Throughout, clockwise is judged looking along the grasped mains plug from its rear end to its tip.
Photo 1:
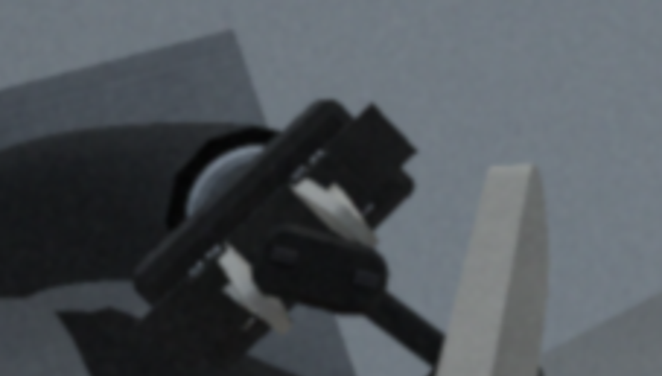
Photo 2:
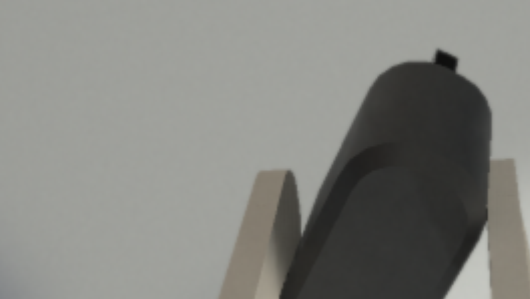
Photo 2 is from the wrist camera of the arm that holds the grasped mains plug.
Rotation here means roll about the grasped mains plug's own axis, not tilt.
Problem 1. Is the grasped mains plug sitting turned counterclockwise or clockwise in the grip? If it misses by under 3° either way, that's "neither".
Clockwise
